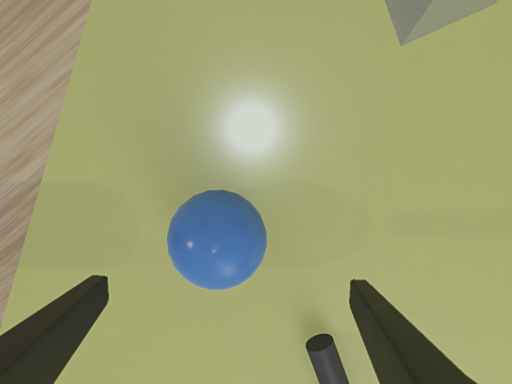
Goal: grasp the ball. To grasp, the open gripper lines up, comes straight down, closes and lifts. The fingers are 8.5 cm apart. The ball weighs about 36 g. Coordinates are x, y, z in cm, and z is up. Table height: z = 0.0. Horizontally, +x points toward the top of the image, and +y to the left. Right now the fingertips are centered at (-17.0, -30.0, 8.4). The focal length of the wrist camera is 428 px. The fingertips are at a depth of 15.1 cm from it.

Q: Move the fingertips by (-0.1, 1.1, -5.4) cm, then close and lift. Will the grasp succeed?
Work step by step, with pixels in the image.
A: Open fingertips: (124, 242) and (302, 245)
Their height above the table: 2.9 cm
Way in: clear.
The fingers overlap it by 1.9 cm from their tips.
Width at the pads: 4.7 cm
Once gripped, the pads press on it about 10° from head-on.
Weight: about 36 g
Center of mass: (217, 239), 0.1 cm horizontally from the middle of where it's gripped
The pads can hold that.
Answer: Yes
